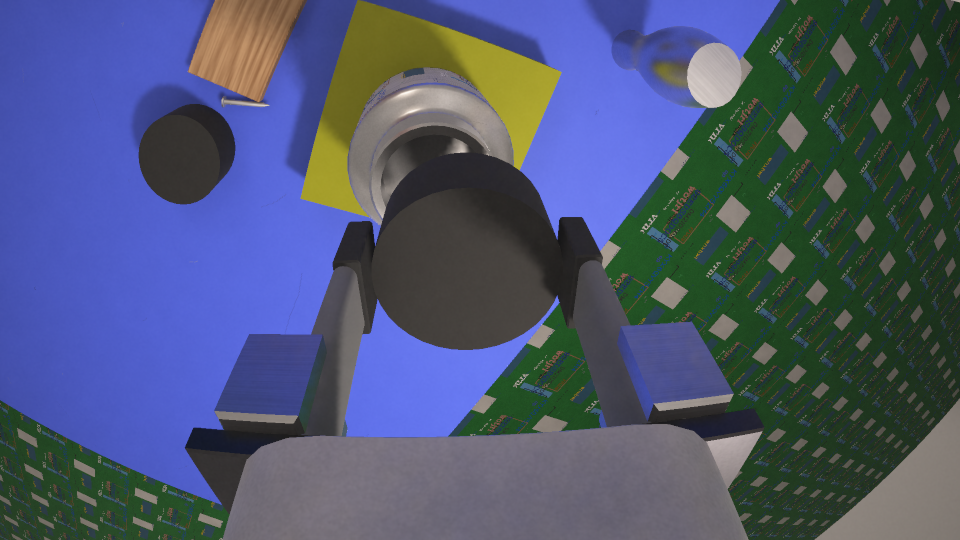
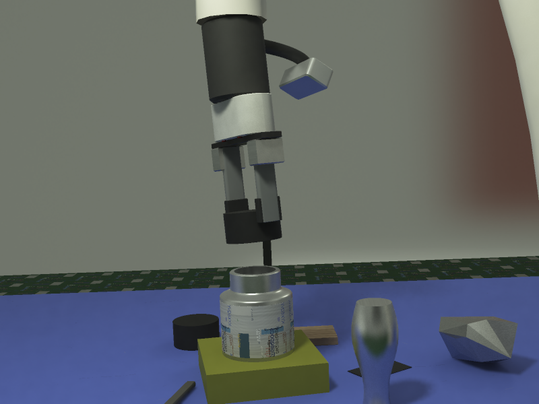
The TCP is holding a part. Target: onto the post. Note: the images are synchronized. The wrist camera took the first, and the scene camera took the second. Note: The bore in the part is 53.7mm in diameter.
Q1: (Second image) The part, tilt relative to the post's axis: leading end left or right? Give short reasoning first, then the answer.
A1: Leading end at (254, 240)
30 mm back along its center line: (251, 211)
If it were straight, that would be at (252, 211)
The difference has a component of 1.9 px left
At about 0.98 px/mm, that's 1.9 / 0.98 = 1.9 mm
Its tail end leans asin(1.9 / 30) = 4° that way, so its leading end points right
Answer: Right

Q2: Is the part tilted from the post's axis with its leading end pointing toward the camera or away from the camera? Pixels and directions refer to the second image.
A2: Toward

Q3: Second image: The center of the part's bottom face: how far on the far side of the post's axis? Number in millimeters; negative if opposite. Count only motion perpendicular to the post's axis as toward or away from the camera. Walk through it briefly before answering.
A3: The second image: leading end at (254, 240), post at (254, 270)
The first image: leading end at (465, 230), post at (434, 186)
Let g be the gap along the axis, d the offset away from the second image's camera, and s the offset to the right in the second image
s ≈ 0.7 mm
In the second image it looks 30.5 mm out along the axis: 0.98 g + 0.19 d = 30.5
In the first image it looks 8.4 mm across the axis (right is positive): -0.81 d + 0.58 s = 8.4
Solving: g = 33.0 mm, d = -9.9 mm
Answer: -9.9
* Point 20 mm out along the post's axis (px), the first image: (437, 205)
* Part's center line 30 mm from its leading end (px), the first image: (467, 276)
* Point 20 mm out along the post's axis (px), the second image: (254, 251)
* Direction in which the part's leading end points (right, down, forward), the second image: [0.11, 0.99, 0.03]
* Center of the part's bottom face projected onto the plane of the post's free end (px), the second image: (255, 272)
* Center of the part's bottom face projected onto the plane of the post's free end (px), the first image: (456, 194)

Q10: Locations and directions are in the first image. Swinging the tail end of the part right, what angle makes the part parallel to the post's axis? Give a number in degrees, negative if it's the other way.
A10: 5

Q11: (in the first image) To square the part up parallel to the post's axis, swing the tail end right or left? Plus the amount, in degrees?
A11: Right, 5°
